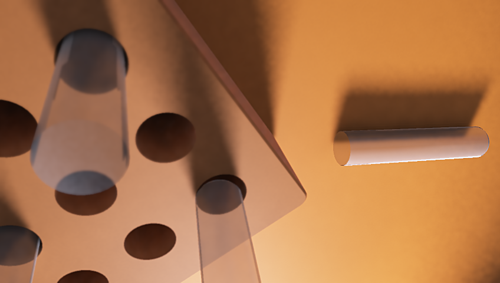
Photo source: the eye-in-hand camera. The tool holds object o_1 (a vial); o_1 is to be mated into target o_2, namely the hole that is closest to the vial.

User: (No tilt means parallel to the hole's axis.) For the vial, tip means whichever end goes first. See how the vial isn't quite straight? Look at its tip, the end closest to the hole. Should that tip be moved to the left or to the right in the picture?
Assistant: Left
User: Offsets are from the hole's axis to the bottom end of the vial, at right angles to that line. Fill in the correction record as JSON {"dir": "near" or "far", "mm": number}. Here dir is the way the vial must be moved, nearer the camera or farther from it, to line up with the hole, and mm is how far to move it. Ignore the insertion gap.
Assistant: {"dir": "far", "mm": 1}
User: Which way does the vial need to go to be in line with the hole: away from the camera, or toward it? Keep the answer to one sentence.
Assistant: It needs to go away from the camera.
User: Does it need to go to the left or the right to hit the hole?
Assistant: right
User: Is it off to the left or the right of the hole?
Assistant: left
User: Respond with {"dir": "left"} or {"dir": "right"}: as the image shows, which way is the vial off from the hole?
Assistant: {"dir": "left"}
